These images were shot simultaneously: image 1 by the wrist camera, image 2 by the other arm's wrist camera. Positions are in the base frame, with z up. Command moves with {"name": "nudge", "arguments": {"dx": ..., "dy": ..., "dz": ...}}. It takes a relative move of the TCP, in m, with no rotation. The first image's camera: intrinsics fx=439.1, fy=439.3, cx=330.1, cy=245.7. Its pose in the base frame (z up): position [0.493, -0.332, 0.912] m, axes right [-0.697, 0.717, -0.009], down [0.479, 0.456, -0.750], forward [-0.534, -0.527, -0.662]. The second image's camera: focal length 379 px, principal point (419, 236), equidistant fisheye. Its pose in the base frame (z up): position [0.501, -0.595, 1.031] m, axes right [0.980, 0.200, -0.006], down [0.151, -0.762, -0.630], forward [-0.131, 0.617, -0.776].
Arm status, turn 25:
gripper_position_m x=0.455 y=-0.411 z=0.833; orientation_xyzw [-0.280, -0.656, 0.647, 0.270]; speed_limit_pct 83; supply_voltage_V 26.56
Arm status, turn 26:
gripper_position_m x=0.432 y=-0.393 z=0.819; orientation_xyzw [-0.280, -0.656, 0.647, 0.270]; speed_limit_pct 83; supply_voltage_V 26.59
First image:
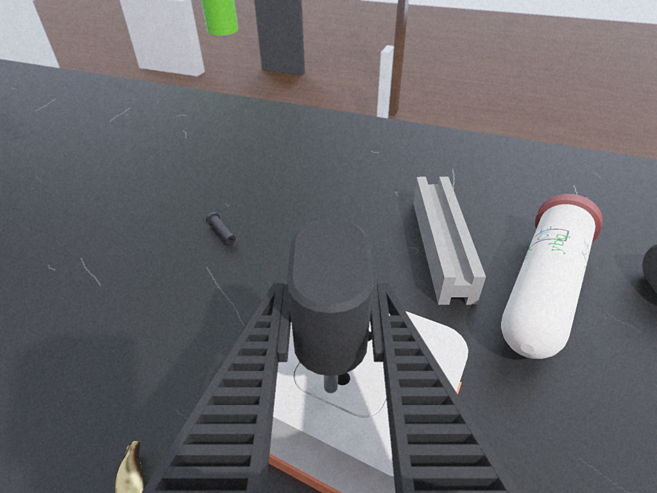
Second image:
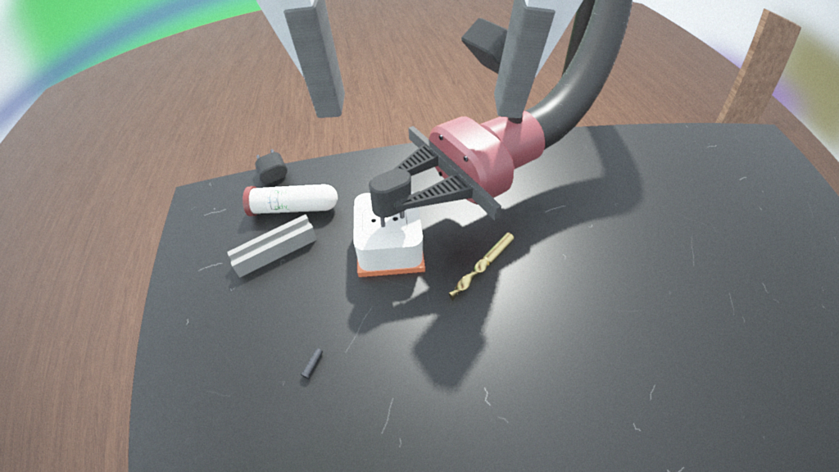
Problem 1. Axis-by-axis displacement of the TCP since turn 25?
x=-0.023 y=0.018 z=-0.014
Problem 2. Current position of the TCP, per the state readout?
x=0.432 y=-0.393 z=0.819
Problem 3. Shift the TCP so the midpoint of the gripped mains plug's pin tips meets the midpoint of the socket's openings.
{"name": "nudge", "arguments": {"dx": -0.008, "dy": 0.003, "dz": -0.003}}
